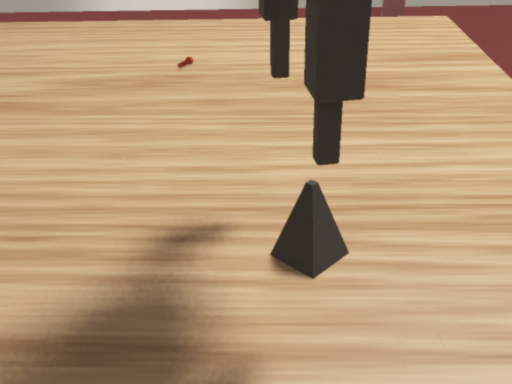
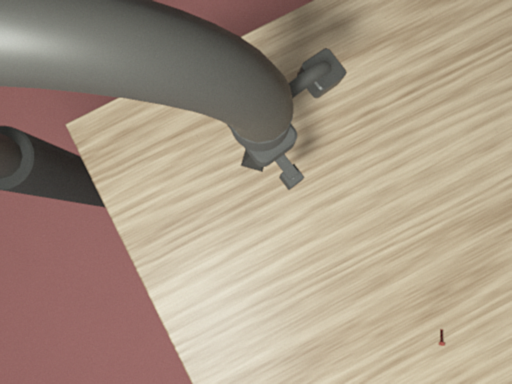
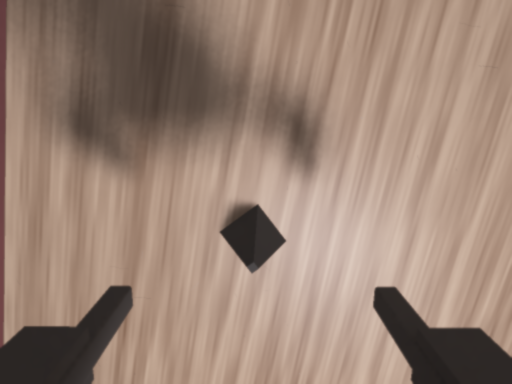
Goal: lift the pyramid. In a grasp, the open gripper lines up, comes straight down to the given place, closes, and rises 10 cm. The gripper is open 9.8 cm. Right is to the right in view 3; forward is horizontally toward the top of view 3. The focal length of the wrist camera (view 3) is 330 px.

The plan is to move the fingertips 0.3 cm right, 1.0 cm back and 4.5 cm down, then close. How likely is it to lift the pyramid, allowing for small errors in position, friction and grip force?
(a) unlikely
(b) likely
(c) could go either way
c

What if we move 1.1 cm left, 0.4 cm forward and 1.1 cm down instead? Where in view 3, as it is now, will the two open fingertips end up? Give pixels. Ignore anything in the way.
[115, 273] and [338, 274]

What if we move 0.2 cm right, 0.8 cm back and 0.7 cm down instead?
[144, 303] and [369, 304]

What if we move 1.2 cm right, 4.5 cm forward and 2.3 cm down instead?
[169, 178] and [389, 179]

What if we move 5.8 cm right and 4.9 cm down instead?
[269, 248] and [445, 249]

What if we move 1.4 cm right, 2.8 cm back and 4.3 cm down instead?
[190, 300] and [366, 301]

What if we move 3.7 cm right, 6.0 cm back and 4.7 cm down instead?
[232, 346] and [398, 346]

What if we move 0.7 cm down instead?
[139, 286] and [367, 287]

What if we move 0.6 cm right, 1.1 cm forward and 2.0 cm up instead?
[126, 297] and [413, 298]
